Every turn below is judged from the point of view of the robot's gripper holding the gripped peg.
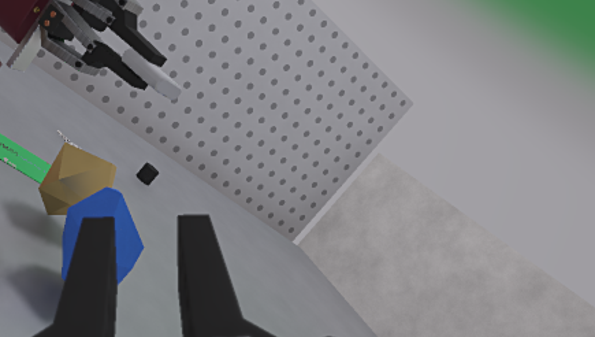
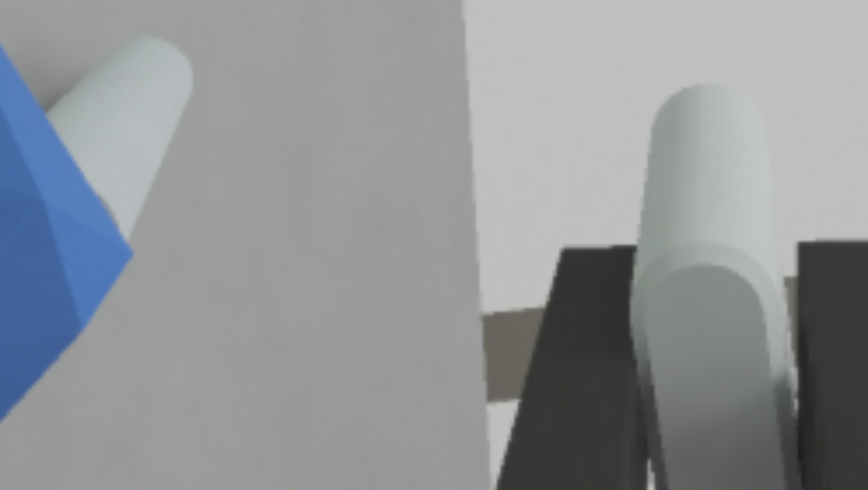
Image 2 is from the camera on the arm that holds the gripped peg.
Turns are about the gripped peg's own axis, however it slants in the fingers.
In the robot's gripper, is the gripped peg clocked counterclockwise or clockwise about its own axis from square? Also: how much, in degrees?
counterclockwise, 6 deg
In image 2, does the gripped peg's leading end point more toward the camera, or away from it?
away
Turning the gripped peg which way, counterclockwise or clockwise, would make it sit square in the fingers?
clockwise
